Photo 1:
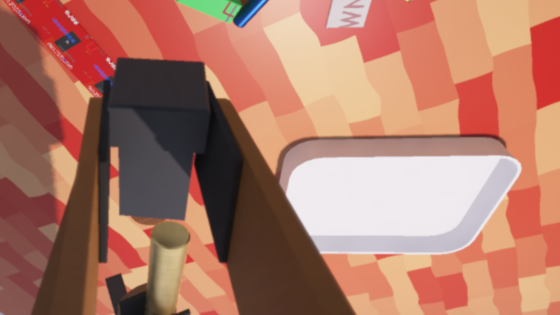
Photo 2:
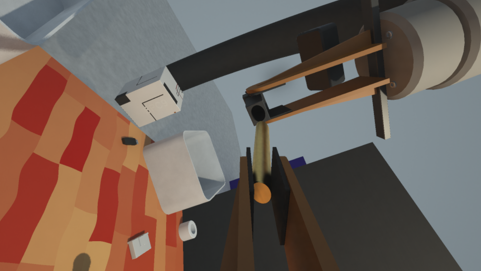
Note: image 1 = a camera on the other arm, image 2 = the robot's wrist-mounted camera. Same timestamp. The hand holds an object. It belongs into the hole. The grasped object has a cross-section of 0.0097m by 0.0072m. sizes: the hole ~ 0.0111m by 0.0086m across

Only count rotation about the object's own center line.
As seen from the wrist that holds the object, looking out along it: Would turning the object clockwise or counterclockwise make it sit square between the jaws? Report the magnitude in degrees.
21 degrees clockwise
